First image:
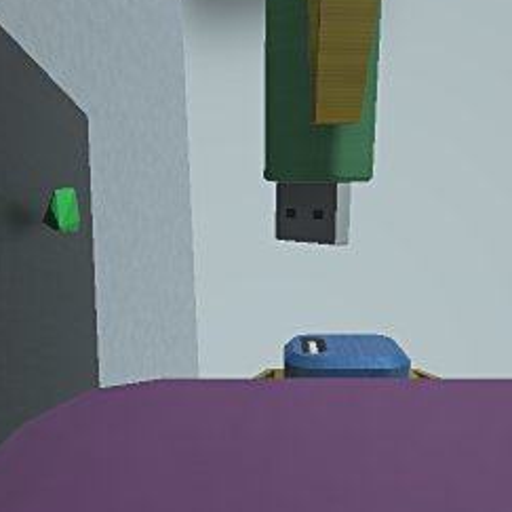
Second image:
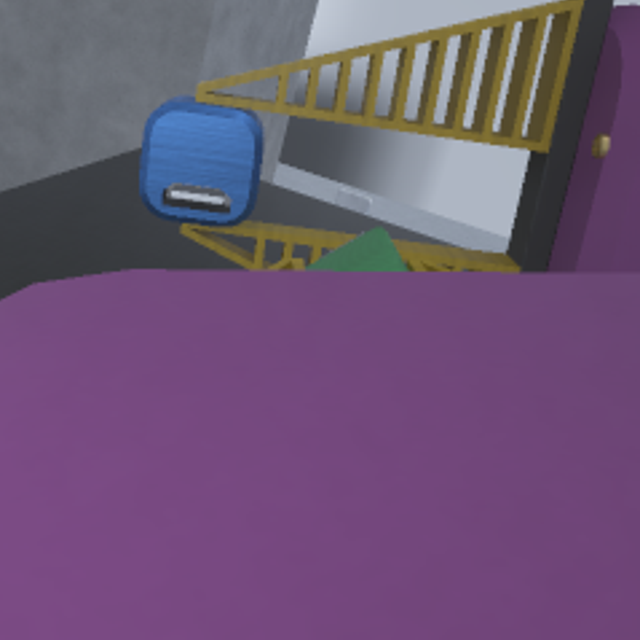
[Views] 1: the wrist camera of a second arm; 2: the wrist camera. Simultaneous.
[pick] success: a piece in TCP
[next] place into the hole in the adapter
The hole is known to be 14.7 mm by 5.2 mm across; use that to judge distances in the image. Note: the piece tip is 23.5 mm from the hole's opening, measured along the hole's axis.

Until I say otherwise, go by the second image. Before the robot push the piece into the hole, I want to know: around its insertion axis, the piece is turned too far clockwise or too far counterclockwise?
Too far counterclockwise
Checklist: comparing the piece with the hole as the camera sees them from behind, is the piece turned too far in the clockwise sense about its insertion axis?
No
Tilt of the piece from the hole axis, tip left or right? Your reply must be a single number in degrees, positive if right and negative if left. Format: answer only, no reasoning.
1
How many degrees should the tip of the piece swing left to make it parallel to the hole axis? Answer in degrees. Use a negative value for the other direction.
1
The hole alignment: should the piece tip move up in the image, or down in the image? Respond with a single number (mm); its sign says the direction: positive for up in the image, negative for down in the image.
6
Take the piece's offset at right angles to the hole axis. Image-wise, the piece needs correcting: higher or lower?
Higher
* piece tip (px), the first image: (314, 242)
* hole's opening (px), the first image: (313, 344)
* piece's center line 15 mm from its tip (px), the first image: (317, 139)
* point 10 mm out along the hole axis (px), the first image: (314, 297)
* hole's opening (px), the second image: (196, 197)
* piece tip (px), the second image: (347, 254)
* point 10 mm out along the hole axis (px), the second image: (192, 207)
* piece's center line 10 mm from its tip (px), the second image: (351, 268)
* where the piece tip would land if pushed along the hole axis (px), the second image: (338, 226)
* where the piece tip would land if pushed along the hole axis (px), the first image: (312, 386)
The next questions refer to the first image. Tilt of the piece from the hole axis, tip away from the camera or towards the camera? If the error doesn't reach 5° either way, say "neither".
neither
